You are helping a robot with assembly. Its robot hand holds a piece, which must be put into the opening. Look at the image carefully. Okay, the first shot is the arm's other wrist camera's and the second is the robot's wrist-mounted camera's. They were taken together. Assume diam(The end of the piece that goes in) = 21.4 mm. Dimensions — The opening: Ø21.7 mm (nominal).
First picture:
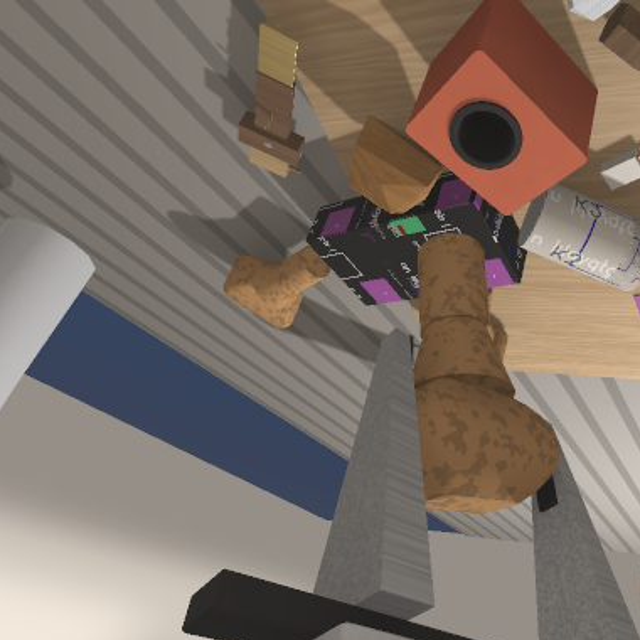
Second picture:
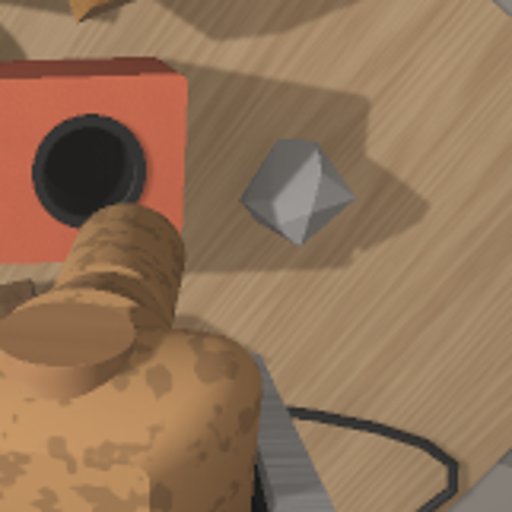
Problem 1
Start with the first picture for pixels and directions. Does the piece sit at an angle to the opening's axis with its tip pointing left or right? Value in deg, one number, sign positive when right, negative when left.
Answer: -16
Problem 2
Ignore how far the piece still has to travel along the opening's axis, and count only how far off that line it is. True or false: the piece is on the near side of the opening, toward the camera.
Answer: True
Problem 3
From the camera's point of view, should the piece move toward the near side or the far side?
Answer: Toward the far side.
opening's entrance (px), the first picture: (485, 138)
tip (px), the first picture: (450, 253)
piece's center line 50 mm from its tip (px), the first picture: (459, 397)
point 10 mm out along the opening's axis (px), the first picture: (479, 157)
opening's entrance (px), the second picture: (89, 173)
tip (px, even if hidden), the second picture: (129, 254)
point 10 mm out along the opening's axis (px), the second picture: (93, 182)
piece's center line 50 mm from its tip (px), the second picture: (86, 384)
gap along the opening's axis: 59.9 mm
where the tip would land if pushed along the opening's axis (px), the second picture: (98, 186)
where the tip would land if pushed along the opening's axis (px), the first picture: (486, 129)
